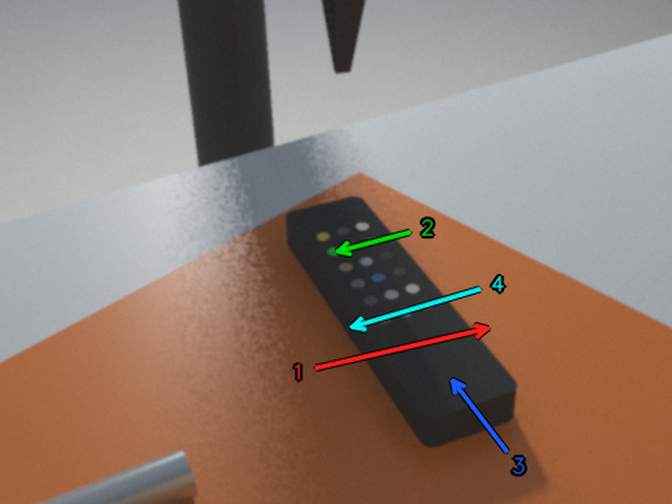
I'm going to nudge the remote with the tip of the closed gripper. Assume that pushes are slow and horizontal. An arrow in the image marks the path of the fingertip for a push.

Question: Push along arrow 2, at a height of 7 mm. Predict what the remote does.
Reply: It slides, and turns counterclockwise by about 15° (seen from above).

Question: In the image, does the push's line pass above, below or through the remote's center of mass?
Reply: Above it

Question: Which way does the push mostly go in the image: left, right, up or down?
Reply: left

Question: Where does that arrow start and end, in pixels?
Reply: From (409, 232) to (337, 251)
